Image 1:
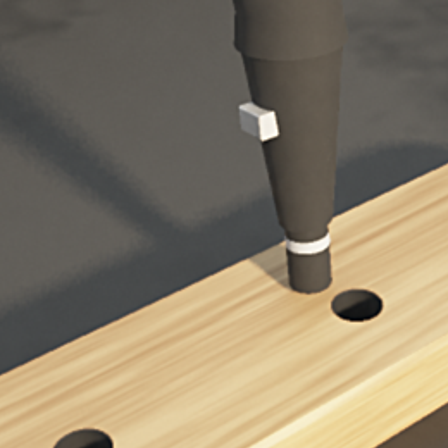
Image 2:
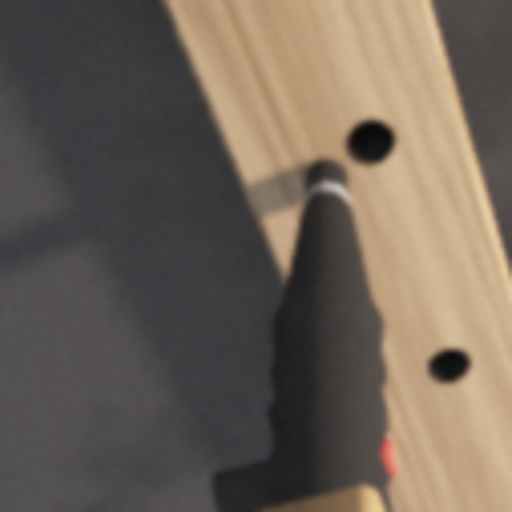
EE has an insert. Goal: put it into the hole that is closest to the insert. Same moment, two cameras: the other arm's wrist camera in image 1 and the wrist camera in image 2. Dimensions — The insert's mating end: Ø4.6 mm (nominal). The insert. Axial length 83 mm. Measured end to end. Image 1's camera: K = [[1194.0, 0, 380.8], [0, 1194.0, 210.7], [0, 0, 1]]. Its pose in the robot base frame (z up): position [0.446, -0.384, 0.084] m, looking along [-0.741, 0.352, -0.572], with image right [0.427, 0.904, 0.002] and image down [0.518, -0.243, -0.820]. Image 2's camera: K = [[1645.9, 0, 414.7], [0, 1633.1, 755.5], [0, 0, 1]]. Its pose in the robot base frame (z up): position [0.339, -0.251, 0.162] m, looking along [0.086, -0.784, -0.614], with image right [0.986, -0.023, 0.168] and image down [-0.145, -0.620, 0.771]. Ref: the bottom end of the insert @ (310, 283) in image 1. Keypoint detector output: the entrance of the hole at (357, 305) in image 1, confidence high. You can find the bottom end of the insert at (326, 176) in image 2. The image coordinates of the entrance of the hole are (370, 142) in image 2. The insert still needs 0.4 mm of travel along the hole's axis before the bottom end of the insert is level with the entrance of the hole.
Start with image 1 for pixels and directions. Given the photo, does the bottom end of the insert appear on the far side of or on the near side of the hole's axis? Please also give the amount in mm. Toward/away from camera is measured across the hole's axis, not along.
Far side, 3 mm

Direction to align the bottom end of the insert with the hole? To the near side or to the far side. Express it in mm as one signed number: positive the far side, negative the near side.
-3

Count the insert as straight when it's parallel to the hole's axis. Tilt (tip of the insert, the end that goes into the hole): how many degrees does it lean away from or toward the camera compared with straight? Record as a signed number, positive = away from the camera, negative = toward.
-7°

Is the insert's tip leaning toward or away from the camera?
It's leaning toward the camera.
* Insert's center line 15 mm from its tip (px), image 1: (300, 153)
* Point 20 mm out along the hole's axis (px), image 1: (355, 138)
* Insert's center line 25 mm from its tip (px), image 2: (328, 318)
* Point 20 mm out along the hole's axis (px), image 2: (401, 253)
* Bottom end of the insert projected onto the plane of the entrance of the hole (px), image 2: (326, 174)
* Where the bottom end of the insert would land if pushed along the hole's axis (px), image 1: (310, 286)

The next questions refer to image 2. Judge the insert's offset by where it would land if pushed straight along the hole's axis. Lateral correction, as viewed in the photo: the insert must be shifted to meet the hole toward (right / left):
Right

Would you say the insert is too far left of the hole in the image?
Yes

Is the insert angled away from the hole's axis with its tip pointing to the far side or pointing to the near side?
Far side

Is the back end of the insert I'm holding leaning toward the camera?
Yes.
